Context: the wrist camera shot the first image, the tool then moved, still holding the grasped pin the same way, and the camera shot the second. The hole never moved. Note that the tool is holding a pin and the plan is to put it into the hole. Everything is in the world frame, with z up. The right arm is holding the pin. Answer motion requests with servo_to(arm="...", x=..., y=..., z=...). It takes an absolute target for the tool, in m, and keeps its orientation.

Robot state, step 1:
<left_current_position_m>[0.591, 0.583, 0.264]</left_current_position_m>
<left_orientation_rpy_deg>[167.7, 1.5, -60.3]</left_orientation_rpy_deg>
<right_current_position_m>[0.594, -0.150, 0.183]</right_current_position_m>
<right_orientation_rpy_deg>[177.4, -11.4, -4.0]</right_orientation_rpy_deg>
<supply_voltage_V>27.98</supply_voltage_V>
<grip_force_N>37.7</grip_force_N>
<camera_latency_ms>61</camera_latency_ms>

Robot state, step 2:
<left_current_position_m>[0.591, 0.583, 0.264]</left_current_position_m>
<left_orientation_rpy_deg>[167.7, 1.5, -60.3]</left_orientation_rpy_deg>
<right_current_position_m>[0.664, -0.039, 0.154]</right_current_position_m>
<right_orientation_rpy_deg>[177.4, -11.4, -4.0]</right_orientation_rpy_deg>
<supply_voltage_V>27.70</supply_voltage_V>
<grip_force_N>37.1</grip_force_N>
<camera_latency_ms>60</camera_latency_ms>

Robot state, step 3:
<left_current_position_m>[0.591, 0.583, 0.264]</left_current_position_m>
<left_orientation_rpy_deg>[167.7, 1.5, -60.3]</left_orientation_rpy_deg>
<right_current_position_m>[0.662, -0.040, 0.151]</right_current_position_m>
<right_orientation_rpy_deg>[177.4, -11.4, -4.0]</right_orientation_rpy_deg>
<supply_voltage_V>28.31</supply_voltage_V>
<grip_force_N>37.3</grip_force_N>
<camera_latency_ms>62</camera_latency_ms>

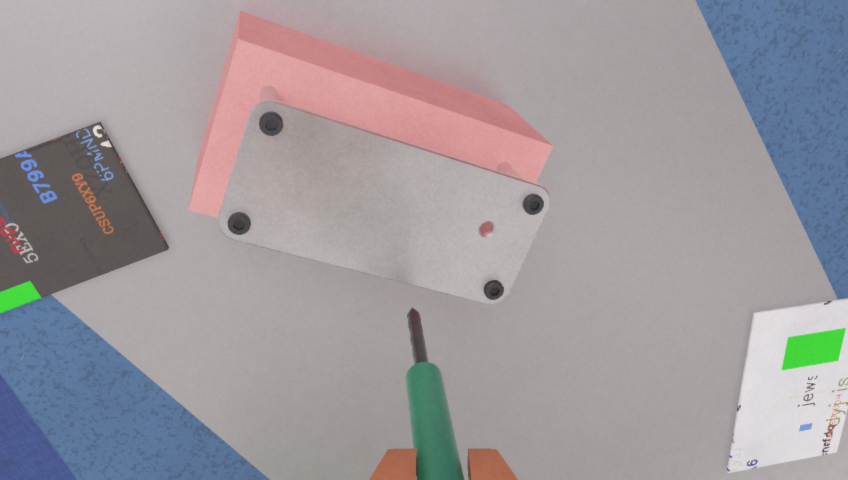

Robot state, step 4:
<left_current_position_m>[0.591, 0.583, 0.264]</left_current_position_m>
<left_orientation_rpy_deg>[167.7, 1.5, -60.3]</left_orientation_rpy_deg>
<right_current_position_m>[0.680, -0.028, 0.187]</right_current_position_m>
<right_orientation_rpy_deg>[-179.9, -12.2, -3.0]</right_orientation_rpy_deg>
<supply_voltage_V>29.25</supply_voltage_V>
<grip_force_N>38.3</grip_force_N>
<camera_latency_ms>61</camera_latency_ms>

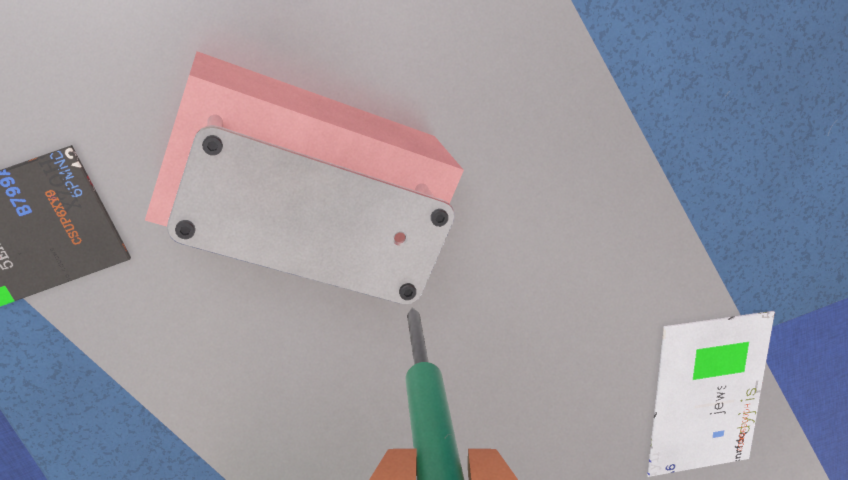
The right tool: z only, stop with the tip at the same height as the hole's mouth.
servo_to(arm="right", x=0.680, y=-0.028, z=0.146)
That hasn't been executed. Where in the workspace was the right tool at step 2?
[0.664, -0.039, 0.154]
